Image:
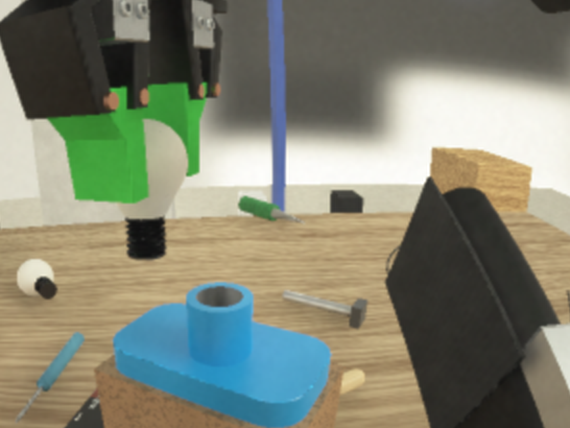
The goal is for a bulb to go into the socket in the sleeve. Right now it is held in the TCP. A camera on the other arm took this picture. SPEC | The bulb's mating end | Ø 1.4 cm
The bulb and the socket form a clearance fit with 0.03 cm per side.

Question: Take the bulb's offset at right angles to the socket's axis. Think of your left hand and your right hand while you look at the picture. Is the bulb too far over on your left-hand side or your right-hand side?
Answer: It's too far over on the left-hand side.

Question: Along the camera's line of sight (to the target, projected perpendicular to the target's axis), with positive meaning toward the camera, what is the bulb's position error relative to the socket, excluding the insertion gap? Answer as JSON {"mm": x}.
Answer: {"mm": -21.2}

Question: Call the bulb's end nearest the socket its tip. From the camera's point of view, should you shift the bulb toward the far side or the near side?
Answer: The near side

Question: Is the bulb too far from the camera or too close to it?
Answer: Too far from the camera, by 21.2 mm.

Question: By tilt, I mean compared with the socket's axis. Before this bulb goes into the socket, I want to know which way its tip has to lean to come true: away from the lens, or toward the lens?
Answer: Away from the lens

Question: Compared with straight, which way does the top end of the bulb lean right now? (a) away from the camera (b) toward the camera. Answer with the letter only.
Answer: a
